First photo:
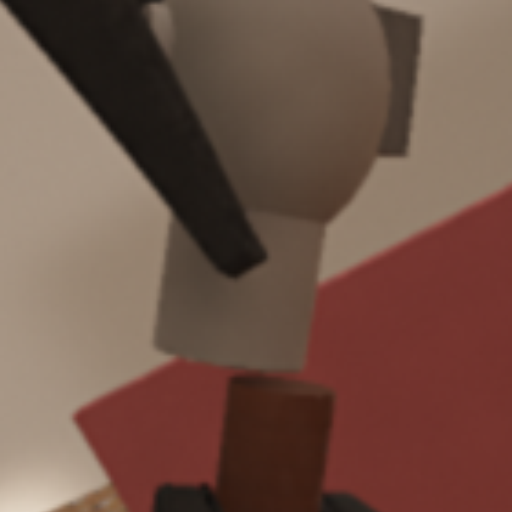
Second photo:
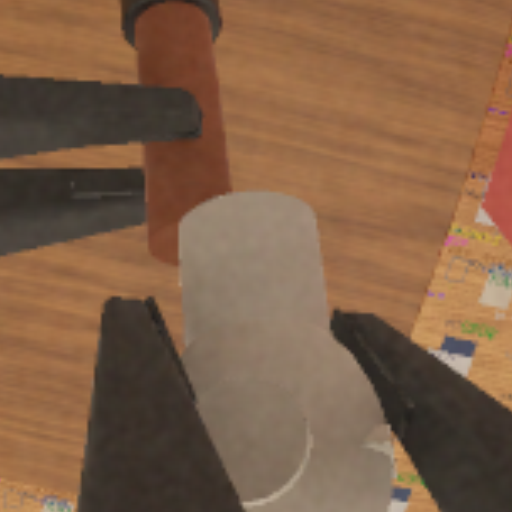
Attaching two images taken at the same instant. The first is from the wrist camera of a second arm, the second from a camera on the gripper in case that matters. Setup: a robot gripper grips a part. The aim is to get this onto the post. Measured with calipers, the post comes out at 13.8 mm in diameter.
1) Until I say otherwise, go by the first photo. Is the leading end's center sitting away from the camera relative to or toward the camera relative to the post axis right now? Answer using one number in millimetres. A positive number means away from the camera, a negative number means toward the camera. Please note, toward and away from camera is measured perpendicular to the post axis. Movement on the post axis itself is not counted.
7.3
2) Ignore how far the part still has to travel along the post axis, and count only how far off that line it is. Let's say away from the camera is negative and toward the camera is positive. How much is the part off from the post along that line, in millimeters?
-7.3 mm
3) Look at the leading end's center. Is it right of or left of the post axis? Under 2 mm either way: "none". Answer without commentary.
Left
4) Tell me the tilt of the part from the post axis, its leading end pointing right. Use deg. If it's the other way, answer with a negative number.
-2.8
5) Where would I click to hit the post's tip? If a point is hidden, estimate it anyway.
[282, 384]
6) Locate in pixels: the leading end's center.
[227, 357]
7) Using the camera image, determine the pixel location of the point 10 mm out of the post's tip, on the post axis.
[291, 305]
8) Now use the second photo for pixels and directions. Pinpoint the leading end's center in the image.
[246, 226]
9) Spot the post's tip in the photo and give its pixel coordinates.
[192, 244]
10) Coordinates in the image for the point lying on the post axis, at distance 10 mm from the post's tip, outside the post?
[197, 302]
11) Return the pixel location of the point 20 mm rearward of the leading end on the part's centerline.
[259, 354]
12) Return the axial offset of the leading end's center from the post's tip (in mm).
1.6
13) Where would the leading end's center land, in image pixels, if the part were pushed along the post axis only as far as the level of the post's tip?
[245, 216]
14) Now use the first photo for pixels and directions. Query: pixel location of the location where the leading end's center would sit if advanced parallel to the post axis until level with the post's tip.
[225, 369]
